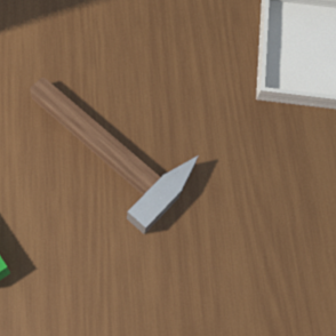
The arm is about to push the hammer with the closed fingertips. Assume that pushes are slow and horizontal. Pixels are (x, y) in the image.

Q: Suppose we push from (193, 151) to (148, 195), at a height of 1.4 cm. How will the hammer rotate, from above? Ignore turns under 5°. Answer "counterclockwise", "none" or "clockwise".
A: none
